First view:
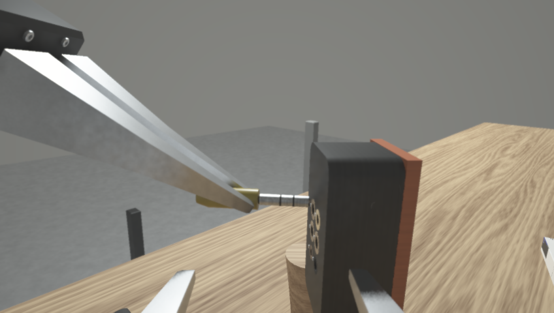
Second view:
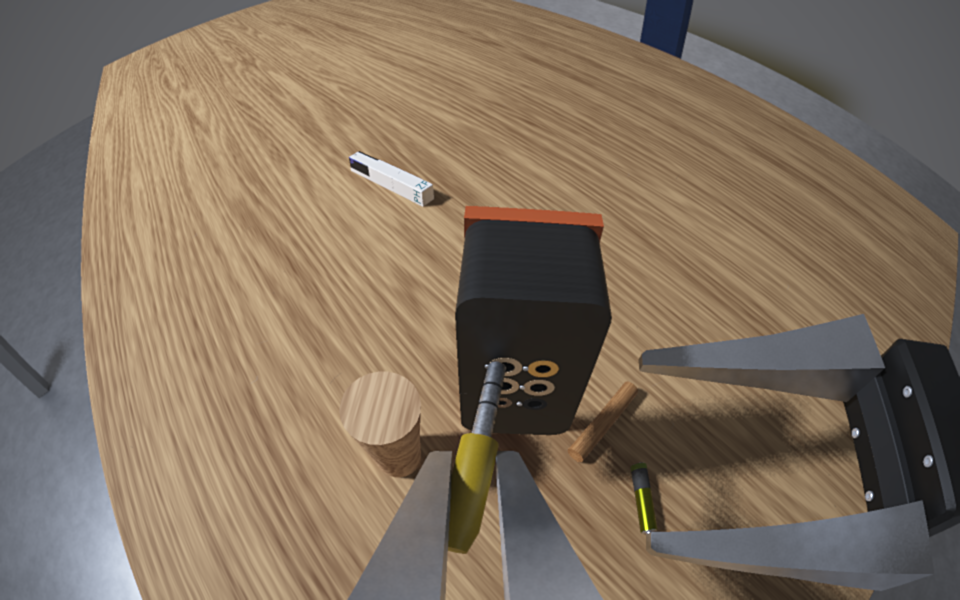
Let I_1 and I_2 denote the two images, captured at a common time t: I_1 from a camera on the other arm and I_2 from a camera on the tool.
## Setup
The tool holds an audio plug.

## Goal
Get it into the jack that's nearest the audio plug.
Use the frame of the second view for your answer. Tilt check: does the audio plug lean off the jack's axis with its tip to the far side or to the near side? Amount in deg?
0°

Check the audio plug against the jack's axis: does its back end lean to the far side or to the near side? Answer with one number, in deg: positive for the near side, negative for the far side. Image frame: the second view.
0

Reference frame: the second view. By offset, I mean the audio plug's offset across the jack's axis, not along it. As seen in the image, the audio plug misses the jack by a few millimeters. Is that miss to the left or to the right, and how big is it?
To the left, 3 mm

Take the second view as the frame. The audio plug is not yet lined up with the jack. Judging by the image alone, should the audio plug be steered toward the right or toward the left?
Toward the right

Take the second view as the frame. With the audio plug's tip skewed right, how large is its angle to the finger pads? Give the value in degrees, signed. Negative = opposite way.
13

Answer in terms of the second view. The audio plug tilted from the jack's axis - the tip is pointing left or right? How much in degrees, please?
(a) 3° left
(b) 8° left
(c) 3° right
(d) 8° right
d

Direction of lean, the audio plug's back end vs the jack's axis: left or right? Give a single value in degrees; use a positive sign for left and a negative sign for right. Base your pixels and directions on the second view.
8

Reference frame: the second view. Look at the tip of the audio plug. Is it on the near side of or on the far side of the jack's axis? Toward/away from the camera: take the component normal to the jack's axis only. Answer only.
near side

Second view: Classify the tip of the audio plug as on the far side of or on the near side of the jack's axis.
near side

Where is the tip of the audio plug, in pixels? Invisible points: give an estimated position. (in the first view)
(310, 201)

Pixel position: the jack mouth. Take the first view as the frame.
(313, 209)

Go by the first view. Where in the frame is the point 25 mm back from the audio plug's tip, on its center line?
(266, 199)

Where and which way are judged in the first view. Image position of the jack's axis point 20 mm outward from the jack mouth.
(278, 209)

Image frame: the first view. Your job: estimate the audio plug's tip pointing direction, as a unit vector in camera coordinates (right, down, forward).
[1.00, 0.04, -0.06]

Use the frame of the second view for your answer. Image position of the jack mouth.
(505, 367)

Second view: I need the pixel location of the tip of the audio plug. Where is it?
(497, 364)

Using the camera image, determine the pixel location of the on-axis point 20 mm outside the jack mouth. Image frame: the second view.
(503, 417)

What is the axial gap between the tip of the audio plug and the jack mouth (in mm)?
1

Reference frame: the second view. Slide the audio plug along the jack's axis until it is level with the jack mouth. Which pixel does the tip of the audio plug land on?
(497, 361)

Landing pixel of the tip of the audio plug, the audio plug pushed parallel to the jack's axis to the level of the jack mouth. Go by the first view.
(312, 201)

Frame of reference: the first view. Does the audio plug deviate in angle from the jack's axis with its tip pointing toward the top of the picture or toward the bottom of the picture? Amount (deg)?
3° down

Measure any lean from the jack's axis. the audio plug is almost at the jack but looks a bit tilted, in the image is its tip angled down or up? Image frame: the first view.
its tip is angled down.
